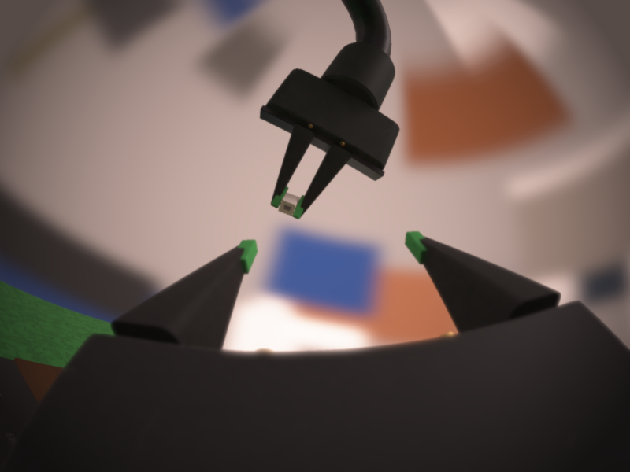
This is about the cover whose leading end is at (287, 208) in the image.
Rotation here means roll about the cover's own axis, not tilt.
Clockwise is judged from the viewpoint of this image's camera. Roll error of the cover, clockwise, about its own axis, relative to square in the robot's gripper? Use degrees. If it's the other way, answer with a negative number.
-7

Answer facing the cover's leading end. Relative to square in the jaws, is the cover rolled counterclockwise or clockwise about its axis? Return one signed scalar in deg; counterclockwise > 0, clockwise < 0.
7

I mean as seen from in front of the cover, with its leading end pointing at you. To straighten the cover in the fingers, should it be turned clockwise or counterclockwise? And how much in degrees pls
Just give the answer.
clockwise, 7 deg

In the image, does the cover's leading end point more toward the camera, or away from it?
toward
